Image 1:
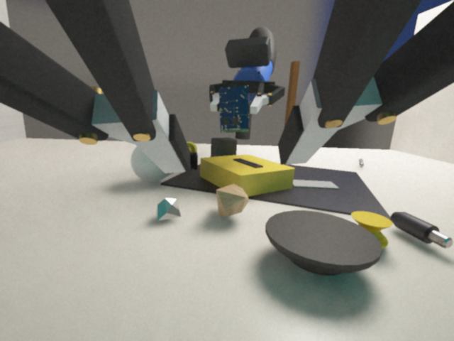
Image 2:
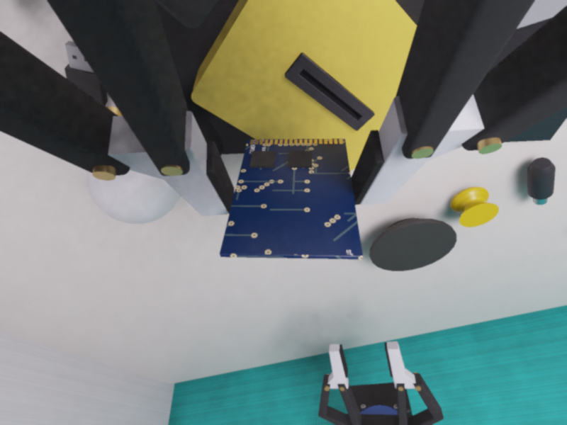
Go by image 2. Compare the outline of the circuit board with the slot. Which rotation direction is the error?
Counterclockwise
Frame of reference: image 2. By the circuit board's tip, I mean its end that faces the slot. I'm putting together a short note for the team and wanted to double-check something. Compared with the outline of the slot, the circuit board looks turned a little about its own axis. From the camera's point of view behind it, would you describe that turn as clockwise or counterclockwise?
Counterclockwise
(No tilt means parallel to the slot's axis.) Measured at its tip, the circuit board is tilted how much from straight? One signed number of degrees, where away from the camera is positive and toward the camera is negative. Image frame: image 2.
+5°
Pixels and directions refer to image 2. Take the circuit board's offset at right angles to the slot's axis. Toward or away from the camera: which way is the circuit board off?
Toward the camera
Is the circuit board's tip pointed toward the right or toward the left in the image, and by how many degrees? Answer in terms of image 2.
Toward the right, 5°
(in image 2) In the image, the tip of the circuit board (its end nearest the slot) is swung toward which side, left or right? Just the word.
right
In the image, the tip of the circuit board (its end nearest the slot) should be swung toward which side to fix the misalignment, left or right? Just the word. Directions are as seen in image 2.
left
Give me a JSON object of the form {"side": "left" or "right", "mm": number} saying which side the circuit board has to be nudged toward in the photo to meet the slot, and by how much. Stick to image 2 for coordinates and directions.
{"side": "right", "mm": 20.1}
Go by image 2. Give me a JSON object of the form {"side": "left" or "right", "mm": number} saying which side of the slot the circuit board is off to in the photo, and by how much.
{"side": "left", "mm": 20.1}
